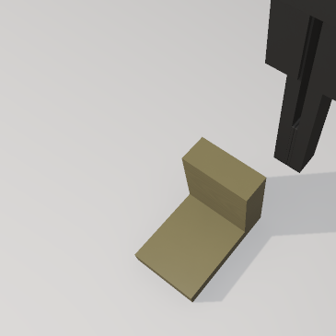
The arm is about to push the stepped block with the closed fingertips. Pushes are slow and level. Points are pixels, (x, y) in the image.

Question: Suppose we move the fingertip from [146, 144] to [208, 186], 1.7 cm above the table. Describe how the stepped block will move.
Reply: It slides, and turns clockwise by about 10° (seen from above).
